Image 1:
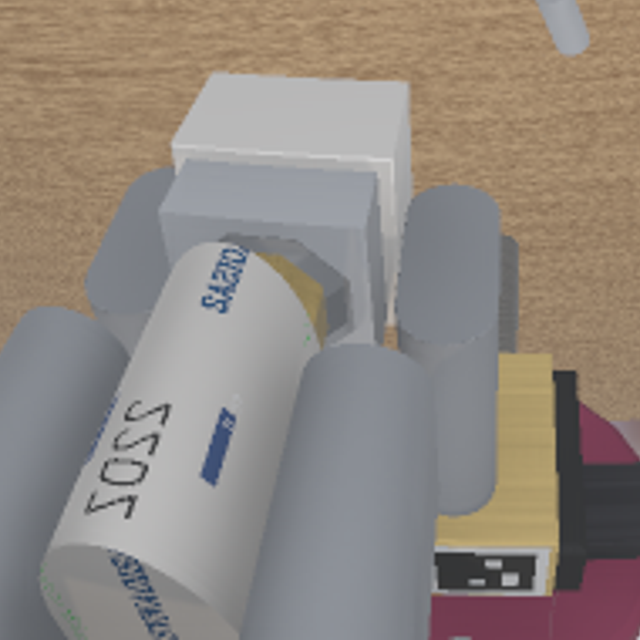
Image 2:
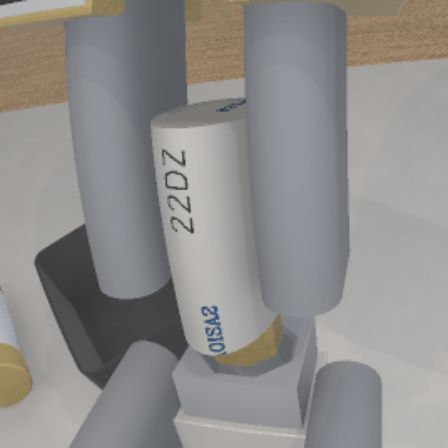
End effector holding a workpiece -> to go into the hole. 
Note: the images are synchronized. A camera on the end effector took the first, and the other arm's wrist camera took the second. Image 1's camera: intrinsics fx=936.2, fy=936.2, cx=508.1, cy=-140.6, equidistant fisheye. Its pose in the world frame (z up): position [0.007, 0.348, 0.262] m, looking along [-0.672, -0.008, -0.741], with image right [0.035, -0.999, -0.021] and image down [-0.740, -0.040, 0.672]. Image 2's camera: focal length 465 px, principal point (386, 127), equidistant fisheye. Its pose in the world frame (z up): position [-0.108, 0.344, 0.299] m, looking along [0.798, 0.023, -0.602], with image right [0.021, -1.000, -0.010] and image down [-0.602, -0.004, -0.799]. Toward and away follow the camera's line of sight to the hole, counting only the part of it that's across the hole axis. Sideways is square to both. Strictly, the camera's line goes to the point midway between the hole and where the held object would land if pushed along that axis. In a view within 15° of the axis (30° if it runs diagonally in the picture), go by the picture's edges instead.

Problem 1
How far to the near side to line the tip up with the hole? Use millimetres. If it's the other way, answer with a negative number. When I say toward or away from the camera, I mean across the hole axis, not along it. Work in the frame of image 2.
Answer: 0.4
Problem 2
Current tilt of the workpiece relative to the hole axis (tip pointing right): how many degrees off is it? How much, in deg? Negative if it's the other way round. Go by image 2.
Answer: 0
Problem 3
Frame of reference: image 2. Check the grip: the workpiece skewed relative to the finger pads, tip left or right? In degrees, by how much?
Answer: 0°
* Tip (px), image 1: (262, 298)
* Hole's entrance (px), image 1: (271, 299)
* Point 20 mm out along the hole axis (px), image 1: (220, 463)
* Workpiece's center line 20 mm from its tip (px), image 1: (210, 462)
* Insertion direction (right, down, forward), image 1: [0.00, -0.27, 0.96]
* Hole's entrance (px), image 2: (247, 345)
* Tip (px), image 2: (243, 343)
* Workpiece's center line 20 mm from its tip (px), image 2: (226, 229)
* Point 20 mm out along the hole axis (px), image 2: (231, 231)
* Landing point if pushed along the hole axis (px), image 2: (243, 344)
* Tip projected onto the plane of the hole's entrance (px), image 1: (263, 297)
